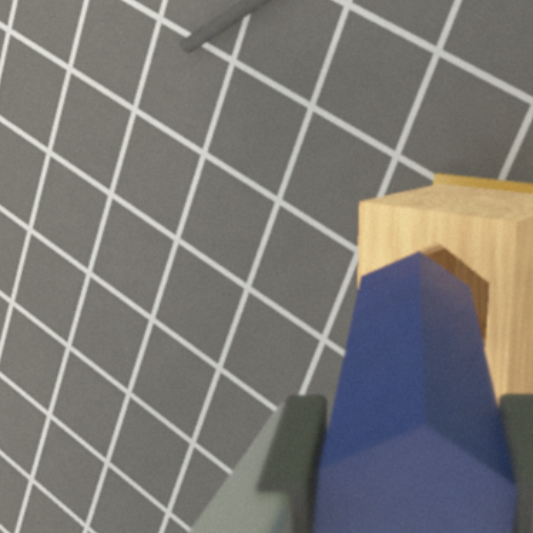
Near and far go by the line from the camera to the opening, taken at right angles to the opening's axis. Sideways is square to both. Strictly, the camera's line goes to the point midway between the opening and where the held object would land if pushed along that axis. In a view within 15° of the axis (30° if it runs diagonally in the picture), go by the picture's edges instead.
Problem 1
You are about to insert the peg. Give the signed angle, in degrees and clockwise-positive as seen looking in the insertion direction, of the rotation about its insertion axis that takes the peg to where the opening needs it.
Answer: -4°

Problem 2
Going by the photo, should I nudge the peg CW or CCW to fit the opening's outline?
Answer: Nudge it 4° CCW.

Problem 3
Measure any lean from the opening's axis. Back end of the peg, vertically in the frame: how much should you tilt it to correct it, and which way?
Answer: 15°, up

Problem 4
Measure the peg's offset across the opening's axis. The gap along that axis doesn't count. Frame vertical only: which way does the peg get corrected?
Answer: Toward the bottom

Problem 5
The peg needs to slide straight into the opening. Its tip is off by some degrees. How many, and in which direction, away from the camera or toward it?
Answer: 26 degrees, away from the camera.

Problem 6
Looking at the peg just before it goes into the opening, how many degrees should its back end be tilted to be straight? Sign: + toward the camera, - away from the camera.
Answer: -26°

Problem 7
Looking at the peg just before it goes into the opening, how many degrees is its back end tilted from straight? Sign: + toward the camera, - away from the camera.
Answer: +26°

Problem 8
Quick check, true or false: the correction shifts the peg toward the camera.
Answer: False

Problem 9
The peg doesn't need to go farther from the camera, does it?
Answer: Yes, it does.
